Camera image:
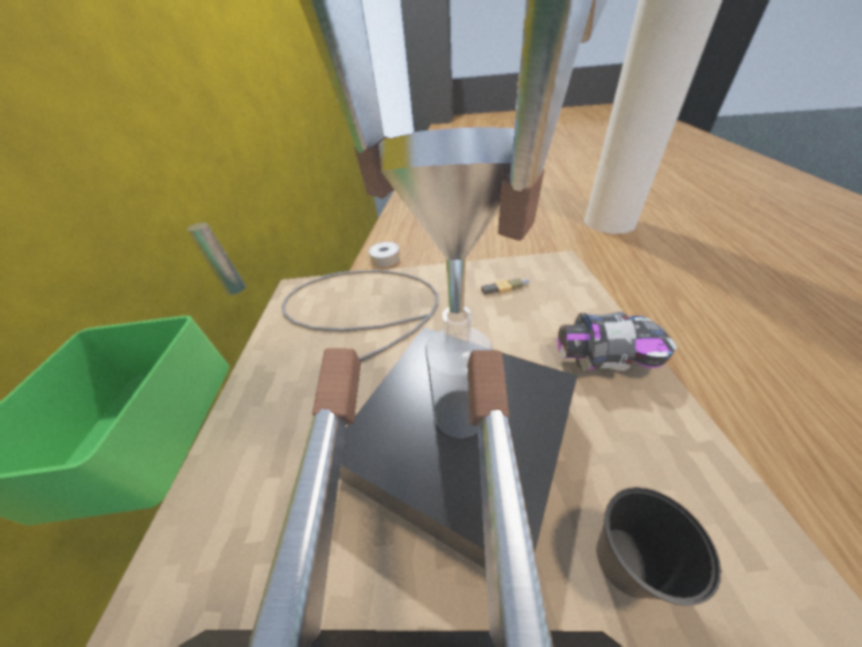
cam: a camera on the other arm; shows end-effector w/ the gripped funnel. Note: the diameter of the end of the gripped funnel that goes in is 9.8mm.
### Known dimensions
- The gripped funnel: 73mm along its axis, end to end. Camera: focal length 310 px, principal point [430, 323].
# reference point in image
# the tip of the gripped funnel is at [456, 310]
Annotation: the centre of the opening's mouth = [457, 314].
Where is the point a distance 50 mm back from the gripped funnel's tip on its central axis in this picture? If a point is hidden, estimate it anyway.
[455, 203]
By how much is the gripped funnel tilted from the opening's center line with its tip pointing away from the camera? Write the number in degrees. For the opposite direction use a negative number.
-19
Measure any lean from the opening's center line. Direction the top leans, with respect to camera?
Away from the camera.
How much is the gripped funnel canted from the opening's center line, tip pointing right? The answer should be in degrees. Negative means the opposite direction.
-1
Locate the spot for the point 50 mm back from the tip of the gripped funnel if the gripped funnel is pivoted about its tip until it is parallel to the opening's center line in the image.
[453, 212]
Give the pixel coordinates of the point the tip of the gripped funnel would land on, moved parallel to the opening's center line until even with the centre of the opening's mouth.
[456, 313]
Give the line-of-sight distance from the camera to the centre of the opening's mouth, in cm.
15.5 cm
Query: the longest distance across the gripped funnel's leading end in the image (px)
16 px
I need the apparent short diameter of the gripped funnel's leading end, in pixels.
6 px
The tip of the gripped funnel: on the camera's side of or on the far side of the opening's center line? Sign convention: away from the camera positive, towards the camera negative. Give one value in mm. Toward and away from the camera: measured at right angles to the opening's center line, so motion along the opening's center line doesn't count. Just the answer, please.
+1.4
